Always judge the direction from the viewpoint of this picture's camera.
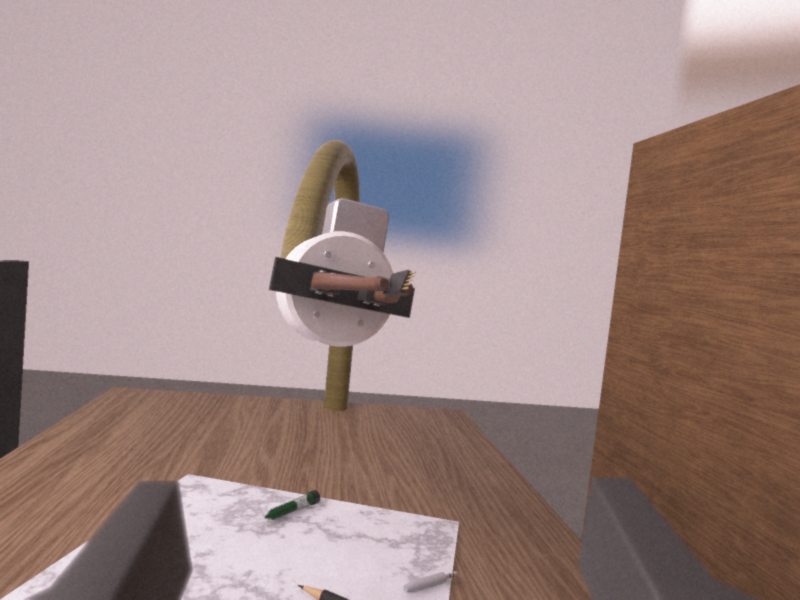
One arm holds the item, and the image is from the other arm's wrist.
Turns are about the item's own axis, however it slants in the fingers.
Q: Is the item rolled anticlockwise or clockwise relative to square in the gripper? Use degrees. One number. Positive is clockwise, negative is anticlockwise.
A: 19
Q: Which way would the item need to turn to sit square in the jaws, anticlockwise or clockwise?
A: anticlockwise
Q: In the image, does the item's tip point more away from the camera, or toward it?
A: toward
